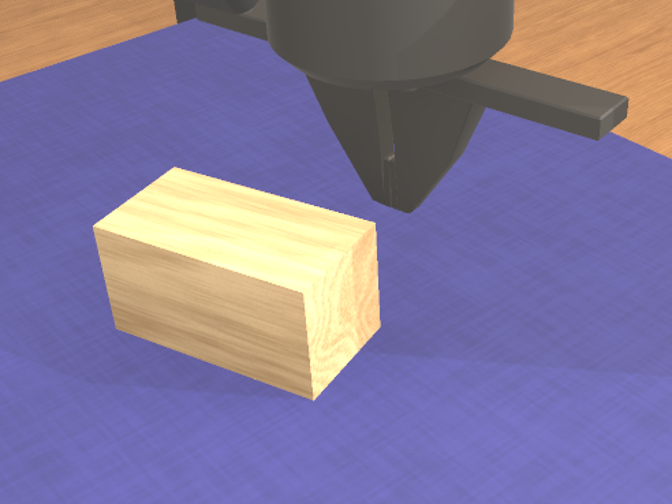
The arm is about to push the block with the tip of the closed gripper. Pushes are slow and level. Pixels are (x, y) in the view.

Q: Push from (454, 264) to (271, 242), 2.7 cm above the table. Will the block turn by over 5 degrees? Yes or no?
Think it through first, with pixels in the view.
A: In the view, it goes mostly left.
The center of mass is at (240, 277). Projected to the push's height, it's at (236, 249).
The push's line passes above the center of mass.
Pushing left, above the center of mass, turns it counterclockwise.
Answer: Yes
